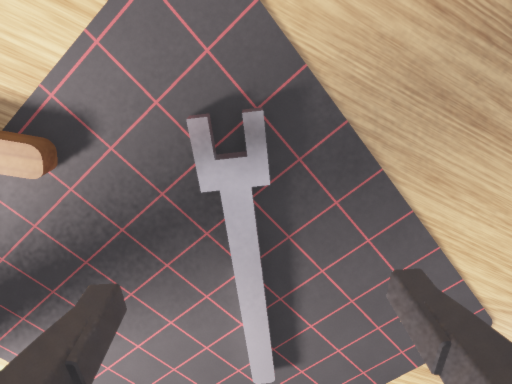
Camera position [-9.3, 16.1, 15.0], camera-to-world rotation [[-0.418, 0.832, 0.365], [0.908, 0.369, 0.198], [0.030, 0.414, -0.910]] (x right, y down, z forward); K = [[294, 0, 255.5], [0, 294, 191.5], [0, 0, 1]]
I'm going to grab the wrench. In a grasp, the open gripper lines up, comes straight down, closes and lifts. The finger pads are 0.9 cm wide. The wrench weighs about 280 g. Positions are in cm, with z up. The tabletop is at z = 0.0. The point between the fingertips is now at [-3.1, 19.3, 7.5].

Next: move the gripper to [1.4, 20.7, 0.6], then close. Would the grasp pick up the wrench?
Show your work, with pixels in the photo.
Open fingertips: [171, 271] and [315, 264]
Their height above the table: 0.6 cm
Way in: clear.
The fingers overlap it by 0.3 cm from their tips.
Width at the pads: 1.6 cm
Once gripped, the pads press on it head-on.
Weight: about 280 g
Center of mass: [247, 262], 0.3 cm horizontally from the middle of where it's gripped
The pads can hold that.
Answer: Yes.

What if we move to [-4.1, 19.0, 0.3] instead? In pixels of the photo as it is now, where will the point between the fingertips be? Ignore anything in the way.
[255, 179]

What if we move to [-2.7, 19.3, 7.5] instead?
[251, 299]
